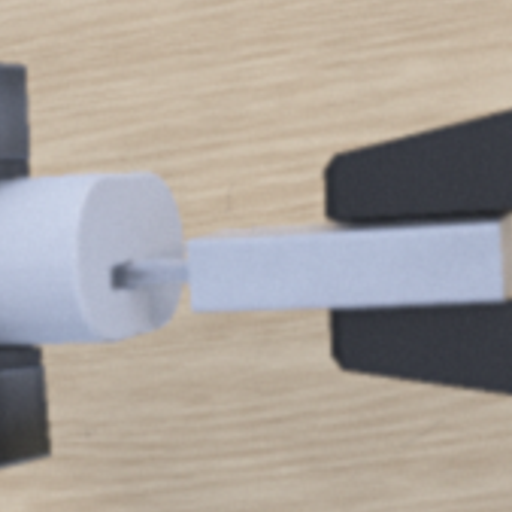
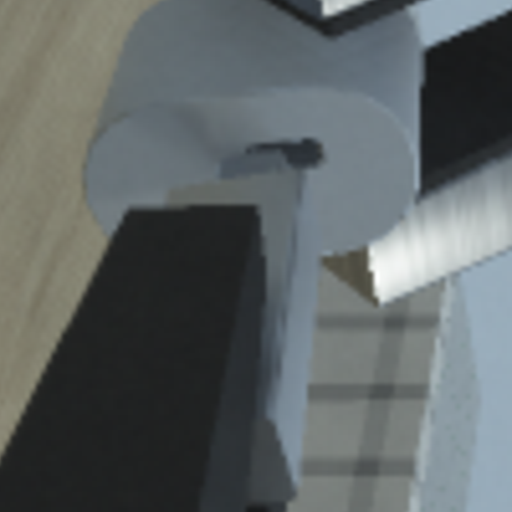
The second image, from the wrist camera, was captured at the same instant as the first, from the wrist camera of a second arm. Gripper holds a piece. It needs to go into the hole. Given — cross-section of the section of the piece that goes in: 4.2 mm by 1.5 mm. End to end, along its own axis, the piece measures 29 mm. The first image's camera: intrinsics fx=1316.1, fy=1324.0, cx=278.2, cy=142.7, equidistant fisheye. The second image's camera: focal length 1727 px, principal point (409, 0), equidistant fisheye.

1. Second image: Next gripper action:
Roll the piece 2.8° clockwise, as seen from its rear end. Shift the piece 1.8 mm right and 0.8 mm to the near side. Then slide it straight in.
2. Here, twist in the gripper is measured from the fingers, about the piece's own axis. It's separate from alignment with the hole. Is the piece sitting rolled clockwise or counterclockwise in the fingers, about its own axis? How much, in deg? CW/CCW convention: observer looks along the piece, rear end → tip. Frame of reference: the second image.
7.7° counterclockwise
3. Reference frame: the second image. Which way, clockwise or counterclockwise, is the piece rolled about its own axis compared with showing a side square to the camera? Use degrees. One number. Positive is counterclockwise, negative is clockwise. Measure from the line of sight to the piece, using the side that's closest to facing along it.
22.2
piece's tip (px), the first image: (135, 272)
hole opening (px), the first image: (123, 277)
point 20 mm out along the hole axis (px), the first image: (382, 266)
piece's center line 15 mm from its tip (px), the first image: (323, 264)
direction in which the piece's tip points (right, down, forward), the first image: [-0.96, 0.07, 0.29]
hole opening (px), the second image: (284, 156)
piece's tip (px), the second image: (254, 163)
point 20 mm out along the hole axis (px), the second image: (255, 353)
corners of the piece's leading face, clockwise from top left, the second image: (218, 158), (284, 147), (289, 168), (224, 178)
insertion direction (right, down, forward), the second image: [0.01, -0.44, 0.90]
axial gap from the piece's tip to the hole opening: 0.1 mm
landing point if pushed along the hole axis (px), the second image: (254, 162)
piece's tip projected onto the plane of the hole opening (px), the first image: (133, 272)
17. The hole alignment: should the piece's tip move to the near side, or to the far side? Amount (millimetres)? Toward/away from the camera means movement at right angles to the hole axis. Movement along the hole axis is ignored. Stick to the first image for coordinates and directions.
1.9 mm to the near side
